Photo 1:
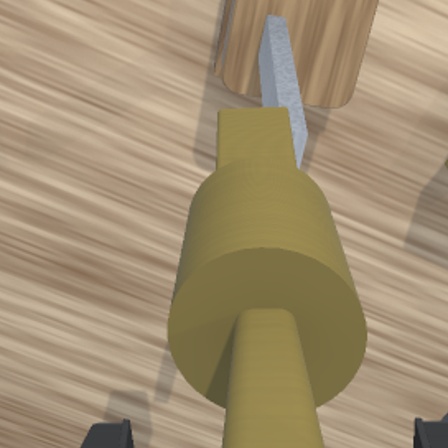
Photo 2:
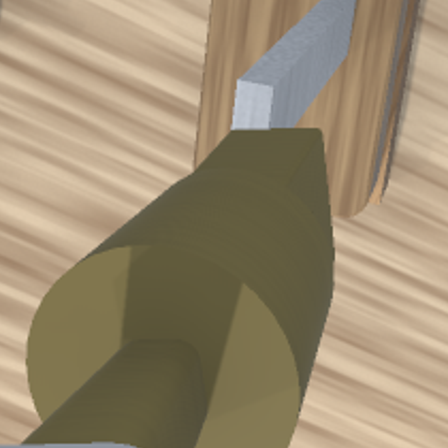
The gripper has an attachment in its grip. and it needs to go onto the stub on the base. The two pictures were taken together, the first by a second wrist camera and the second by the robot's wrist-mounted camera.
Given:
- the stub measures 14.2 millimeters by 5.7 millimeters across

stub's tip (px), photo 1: (288, 159)
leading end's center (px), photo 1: (255, 155)
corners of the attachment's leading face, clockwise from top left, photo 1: (217, 108), (288, 105), (291, 199), (224, 201)
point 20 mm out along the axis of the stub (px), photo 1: (297, 224)
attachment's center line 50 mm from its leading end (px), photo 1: (269, 385)
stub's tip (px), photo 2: (250, 125)
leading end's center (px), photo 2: (283, 197)
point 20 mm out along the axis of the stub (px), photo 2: (202, 180)
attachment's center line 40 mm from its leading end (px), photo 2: (174, 367)
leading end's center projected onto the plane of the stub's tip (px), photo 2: (300, 171)
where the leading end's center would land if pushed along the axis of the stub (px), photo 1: (253, 129)

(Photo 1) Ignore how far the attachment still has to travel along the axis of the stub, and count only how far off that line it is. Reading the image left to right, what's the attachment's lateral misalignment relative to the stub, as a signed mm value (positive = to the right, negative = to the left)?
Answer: -6.7 mm

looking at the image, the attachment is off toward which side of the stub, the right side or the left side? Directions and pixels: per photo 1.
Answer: the left side

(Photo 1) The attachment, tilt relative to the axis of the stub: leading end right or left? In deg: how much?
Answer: 0.0 degrees

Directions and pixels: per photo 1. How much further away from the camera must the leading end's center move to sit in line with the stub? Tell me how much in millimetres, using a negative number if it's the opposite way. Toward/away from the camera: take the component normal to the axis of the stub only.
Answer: 8.3

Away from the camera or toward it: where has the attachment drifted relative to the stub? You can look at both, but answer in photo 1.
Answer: Toward it

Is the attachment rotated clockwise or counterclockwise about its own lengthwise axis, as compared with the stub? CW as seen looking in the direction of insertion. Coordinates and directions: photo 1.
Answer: counterclockwise

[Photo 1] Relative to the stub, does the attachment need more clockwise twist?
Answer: Yes.
